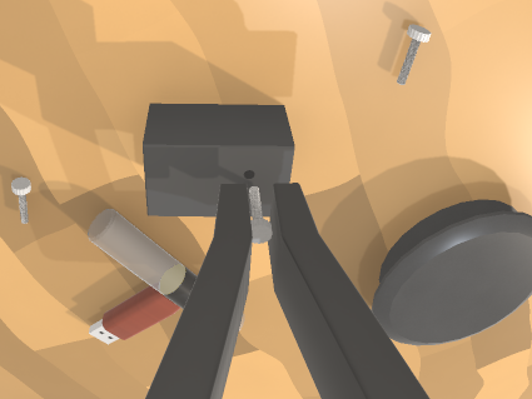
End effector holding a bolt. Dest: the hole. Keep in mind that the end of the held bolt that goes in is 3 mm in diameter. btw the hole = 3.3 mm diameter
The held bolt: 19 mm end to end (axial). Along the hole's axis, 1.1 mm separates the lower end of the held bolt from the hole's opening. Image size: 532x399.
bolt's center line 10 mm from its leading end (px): (256,212)
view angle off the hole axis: 38°
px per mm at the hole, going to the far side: 2.7
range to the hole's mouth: 15.0 cm
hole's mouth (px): (249,174)
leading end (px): (254,189)
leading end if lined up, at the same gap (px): (249,177)
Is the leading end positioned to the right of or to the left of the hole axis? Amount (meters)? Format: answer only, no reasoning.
0.0009 m right
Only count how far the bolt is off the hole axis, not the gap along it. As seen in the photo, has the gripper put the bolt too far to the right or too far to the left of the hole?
It has put it too far to the right.
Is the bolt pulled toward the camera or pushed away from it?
pushed
